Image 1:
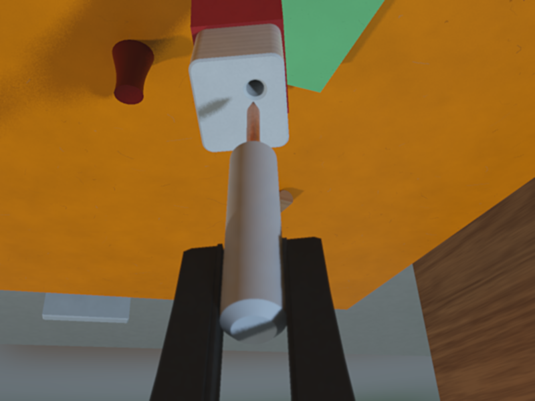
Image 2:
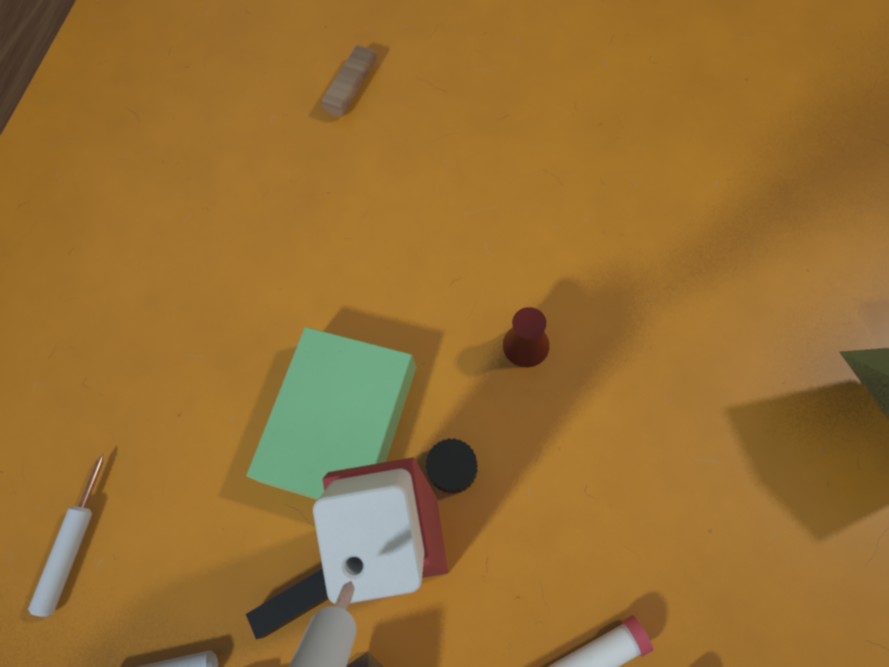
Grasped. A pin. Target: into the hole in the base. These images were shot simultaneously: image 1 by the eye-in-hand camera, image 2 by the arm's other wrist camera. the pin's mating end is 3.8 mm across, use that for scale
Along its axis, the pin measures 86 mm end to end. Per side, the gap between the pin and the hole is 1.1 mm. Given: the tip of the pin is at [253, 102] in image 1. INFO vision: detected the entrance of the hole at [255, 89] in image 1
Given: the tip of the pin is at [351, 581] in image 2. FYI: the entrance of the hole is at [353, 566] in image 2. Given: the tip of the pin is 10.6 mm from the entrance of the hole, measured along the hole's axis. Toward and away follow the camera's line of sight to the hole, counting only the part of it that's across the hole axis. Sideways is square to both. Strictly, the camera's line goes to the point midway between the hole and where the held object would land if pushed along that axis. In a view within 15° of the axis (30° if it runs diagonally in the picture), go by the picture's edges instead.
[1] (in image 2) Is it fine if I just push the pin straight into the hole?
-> Not yet. Move the pin 0.9 mm left. Then guide it straight in.
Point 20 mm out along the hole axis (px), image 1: [255, 119]
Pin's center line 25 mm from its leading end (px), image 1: [253, 145]
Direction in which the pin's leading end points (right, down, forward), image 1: [-0.03, -0.63, 0.78]
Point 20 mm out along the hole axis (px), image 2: [344, 591]
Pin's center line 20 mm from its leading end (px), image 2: [340, 609]
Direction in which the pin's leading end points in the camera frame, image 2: [0.01, 0.00, 1.00]
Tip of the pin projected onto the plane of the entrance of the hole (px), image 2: [355, 569]
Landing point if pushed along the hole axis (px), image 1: [253, 87]
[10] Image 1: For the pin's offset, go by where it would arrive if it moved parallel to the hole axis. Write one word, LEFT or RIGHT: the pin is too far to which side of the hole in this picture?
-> LEFT
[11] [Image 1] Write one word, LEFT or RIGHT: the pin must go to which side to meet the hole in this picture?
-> RIGHT
